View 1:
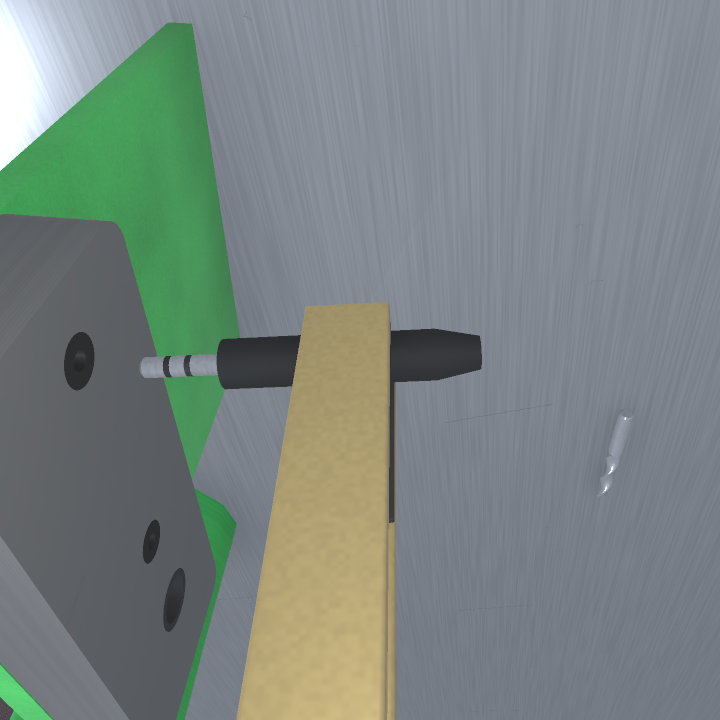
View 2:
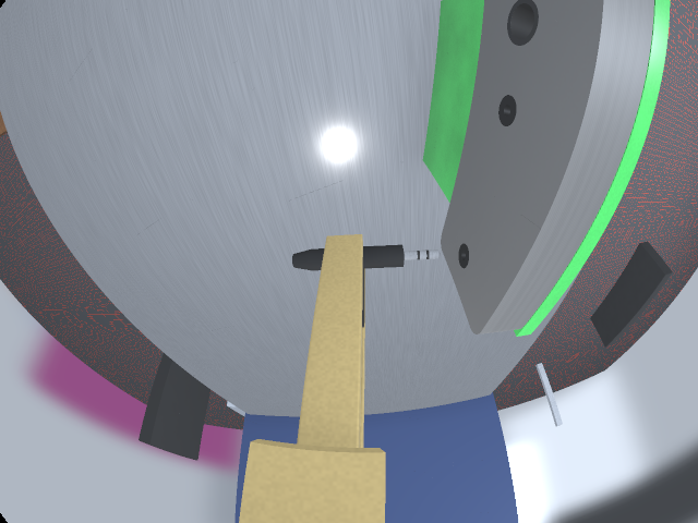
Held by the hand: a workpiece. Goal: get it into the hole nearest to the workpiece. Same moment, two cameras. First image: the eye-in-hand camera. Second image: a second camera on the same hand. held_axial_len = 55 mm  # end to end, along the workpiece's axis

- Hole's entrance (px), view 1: (79, 361)
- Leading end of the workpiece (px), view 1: (142, 367)
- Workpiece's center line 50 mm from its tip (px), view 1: (445, 354)
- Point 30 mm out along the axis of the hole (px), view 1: (257, 376)
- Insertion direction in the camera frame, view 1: [-1.00, -0.08, 0.05]
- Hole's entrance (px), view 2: (463, 255)
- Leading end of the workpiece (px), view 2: (439, 254)
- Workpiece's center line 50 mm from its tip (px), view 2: (307, 260)
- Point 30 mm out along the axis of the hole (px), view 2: (388, 255)
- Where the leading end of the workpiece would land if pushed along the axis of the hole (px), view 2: (463, 254)
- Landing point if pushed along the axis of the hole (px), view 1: (81, 362)

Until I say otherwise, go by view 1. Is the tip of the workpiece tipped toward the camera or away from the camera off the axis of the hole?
Away

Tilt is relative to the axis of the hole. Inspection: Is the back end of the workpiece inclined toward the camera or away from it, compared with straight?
The back end is inclined 2° toward the camera.
